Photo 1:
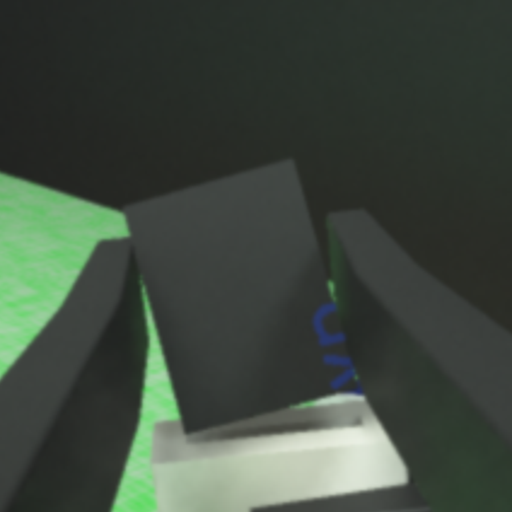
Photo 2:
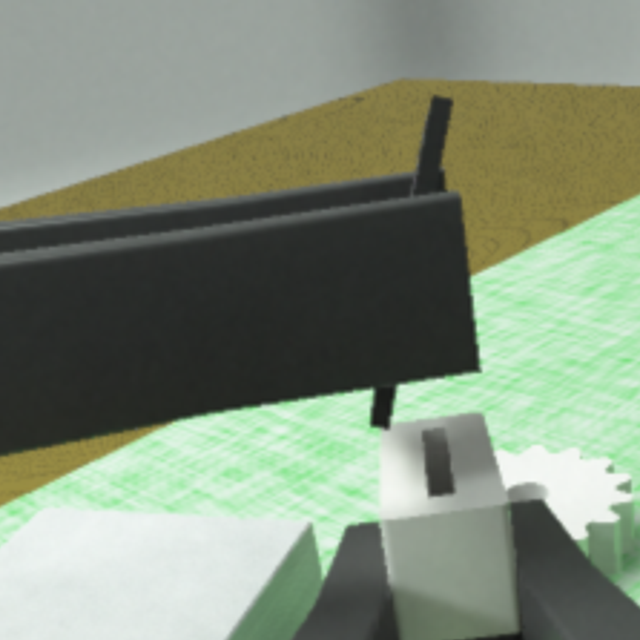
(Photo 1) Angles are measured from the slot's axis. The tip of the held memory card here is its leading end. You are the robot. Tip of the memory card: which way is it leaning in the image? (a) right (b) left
a

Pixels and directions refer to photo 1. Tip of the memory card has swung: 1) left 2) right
2

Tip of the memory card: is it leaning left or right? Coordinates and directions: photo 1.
Right.

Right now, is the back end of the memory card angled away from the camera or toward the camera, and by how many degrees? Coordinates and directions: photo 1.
Away from the camera, 19 degrees

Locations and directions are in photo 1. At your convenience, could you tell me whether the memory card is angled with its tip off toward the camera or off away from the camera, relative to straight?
Toward

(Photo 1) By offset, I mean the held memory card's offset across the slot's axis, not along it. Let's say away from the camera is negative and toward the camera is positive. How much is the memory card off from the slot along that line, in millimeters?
+6 mm

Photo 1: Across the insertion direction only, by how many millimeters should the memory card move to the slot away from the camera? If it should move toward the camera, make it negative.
+6 mm
